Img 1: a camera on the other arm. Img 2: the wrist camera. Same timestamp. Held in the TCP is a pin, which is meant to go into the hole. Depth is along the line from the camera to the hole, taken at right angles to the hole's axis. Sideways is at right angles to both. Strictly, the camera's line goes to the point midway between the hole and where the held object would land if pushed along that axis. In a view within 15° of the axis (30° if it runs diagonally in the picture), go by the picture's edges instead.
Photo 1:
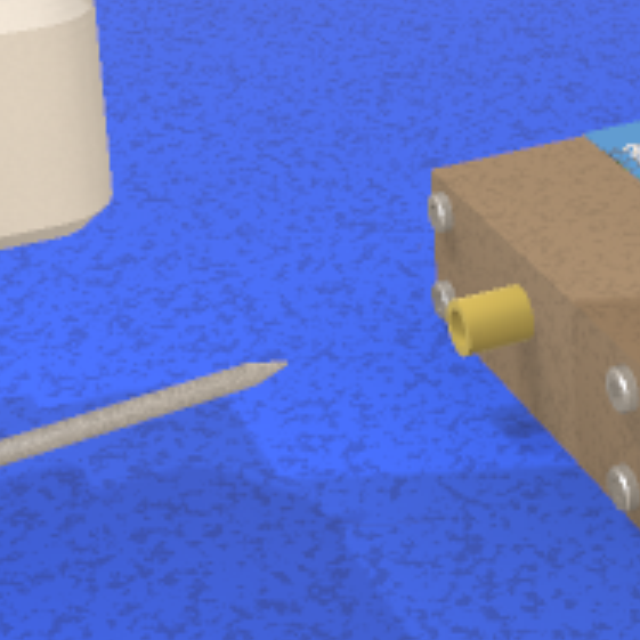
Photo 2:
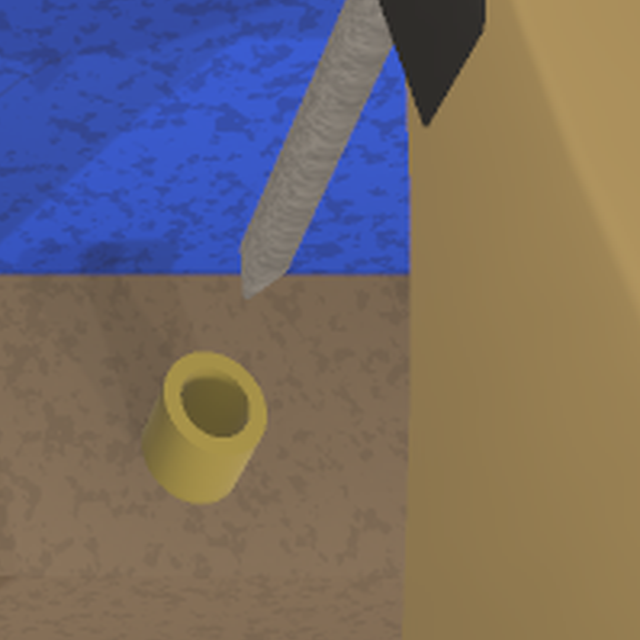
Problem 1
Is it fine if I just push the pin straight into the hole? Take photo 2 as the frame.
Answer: No. Swing the pin's tail end 6.3 degrees towards the camera, pivoting on its tip. Shift the pin 1.4 mm right and 6.5 mm away from the camera. Then slide it straight in.
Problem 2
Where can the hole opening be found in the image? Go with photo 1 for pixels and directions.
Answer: [458, 328]
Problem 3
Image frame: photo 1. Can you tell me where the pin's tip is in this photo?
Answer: [287, 363]
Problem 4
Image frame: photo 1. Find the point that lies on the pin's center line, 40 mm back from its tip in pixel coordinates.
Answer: [17, 447]
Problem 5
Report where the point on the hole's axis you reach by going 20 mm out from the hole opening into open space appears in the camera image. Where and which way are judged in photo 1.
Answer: [337, 359]
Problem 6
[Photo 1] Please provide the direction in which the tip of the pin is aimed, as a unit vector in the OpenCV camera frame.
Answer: [0.91, -0.26, 0.32]
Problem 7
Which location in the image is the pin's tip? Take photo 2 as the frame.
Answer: [246, 296]
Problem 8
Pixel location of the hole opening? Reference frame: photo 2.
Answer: [215, 402]
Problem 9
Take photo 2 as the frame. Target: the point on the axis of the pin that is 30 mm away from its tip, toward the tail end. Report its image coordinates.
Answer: [363, 36]
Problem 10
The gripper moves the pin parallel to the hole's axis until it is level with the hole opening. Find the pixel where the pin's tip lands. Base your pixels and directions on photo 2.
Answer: [171, 454]
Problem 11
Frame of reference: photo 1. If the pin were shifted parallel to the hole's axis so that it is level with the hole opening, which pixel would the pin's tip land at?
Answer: [470, 316]
